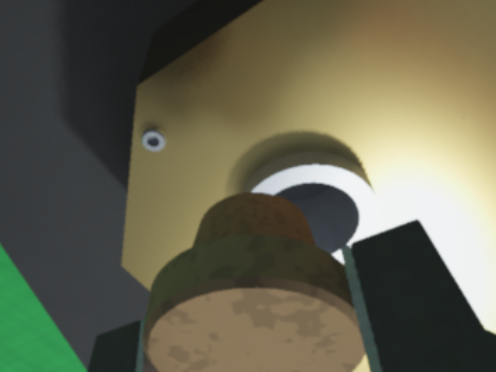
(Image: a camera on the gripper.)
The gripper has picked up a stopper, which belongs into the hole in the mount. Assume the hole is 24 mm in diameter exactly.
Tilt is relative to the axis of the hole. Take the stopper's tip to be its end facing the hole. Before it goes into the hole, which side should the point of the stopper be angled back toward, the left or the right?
It should be angled back toward the left.
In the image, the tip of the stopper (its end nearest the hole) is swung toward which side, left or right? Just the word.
right
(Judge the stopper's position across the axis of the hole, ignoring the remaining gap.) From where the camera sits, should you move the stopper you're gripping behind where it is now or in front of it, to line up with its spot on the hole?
Behind
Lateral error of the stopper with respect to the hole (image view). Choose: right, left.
Left
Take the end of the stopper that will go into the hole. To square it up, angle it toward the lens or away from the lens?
Away from the lens
